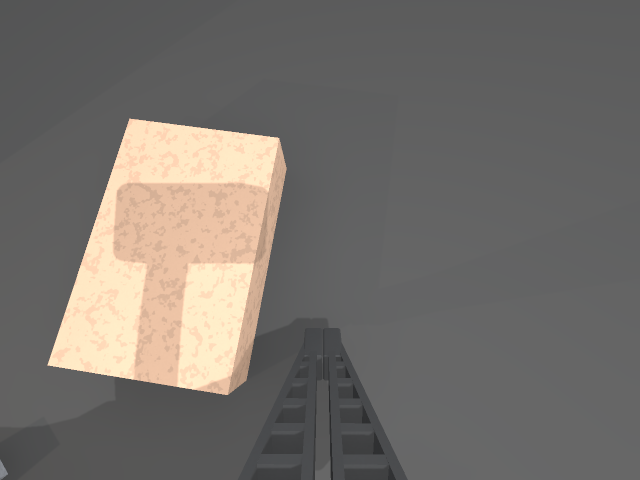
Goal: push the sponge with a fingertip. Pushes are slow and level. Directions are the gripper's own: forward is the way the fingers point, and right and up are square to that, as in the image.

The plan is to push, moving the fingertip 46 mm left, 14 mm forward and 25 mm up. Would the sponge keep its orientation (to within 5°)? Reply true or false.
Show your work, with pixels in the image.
The push goes from [322, 339] to [224, 273].
In the image, it goes mostly left.
The center of mass is at [188, 249].
The push's line passes through the center of mass.
Pushing left, through the center of mass, slides it with almost no turn.
Answer: true

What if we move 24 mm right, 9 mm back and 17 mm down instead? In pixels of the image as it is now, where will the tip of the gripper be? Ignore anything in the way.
[378, 387]

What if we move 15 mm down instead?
[322, 367]

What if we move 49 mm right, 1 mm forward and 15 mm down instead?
[428, 367]
